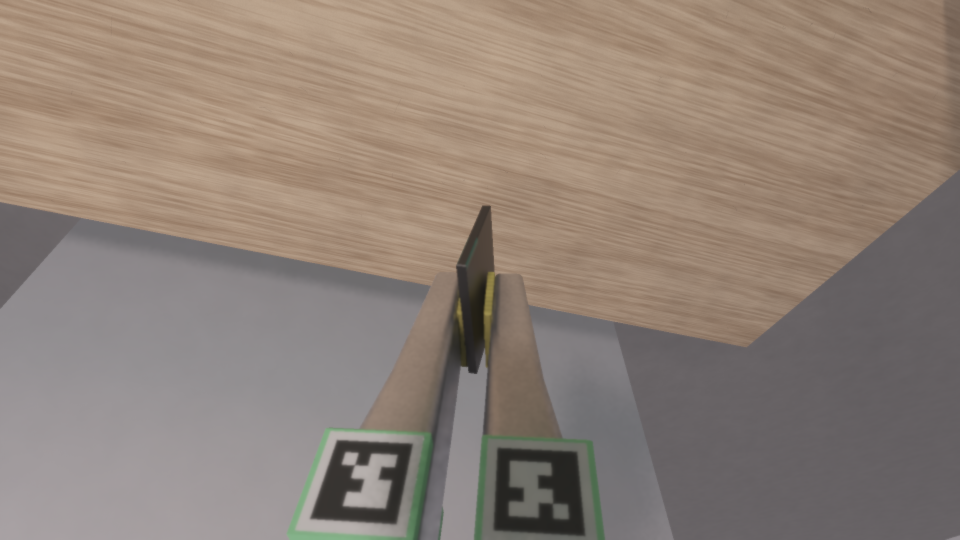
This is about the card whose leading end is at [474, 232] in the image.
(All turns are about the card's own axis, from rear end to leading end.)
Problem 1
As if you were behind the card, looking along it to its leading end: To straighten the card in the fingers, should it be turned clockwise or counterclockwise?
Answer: Clockwise

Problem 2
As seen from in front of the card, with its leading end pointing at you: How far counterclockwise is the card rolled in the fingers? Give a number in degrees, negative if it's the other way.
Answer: -9

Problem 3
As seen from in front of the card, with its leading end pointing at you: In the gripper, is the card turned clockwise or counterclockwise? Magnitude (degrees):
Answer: 9 degrees clockwise

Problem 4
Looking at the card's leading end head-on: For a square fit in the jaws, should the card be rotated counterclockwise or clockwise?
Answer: Counterclockwise
